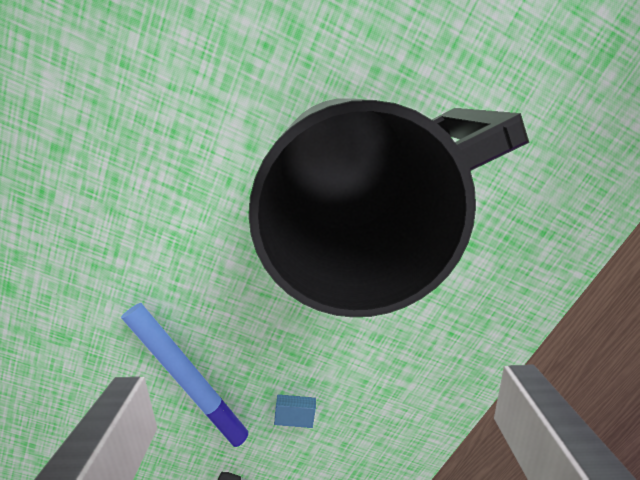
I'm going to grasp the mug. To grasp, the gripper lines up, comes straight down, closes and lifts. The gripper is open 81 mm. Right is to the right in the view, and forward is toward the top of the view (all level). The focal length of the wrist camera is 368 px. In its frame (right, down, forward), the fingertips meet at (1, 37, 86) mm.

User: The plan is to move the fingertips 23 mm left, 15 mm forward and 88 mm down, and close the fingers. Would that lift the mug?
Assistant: Yes

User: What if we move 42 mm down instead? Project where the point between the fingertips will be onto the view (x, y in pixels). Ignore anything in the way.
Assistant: (322, 304)

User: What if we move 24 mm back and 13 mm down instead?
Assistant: (323, 426)

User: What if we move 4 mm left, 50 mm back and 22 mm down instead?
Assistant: (310, 462)

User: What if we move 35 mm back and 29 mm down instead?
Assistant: (322, 411)
